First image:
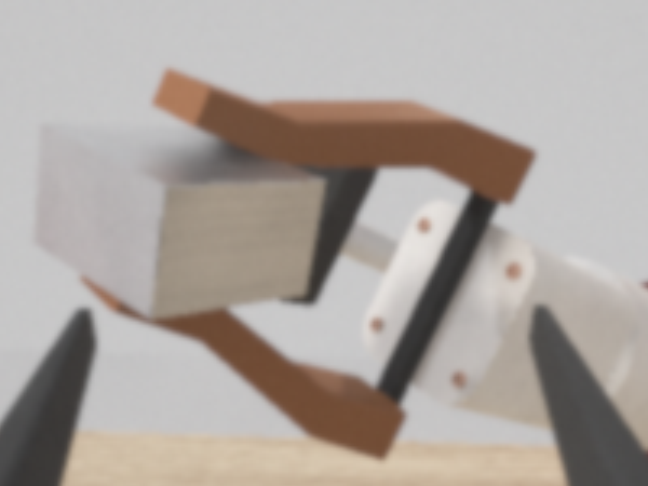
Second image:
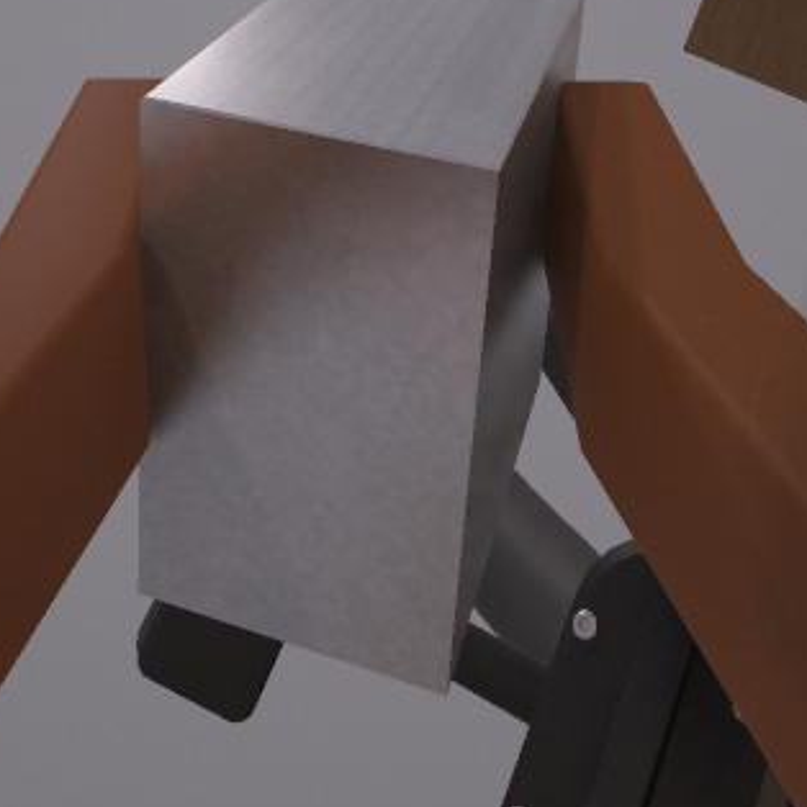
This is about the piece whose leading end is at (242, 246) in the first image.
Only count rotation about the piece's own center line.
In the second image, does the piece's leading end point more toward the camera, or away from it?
away

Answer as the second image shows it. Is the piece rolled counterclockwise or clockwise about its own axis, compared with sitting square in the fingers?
clockwise

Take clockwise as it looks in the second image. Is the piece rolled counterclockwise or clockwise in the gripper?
clockwise
